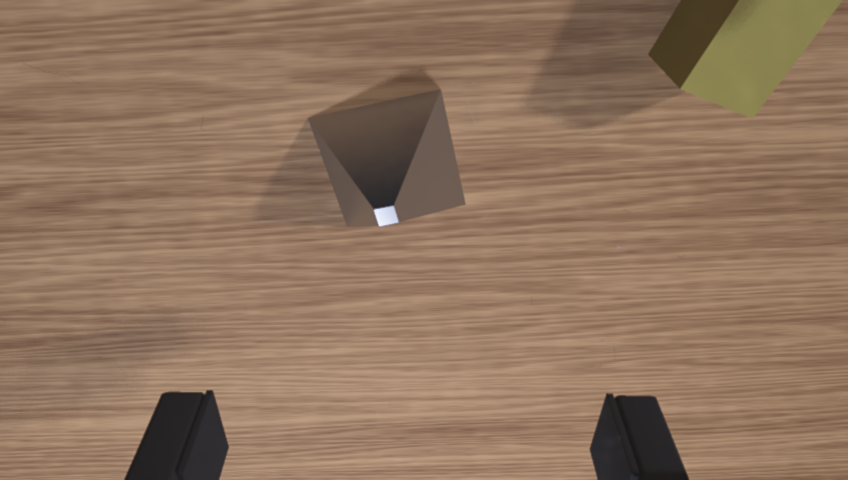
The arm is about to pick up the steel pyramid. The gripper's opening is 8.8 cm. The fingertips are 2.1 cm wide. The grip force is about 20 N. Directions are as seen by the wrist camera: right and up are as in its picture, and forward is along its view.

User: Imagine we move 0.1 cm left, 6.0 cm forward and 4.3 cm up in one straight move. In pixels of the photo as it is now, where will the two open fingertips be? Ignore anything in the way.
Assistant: (280, 235) and (543, 238)

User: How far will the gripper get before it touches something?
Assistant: All the way

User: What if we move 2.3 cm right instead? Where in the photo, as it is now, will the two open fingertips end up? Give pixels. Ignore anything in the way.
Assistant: (322, 418) and (696, 421)

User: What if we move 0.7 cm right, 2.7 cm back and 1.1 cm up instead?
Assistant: (213, 404) and (676, 407)

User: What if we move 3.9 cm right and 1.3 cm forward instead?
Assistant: (392, 403) and (732, 405)
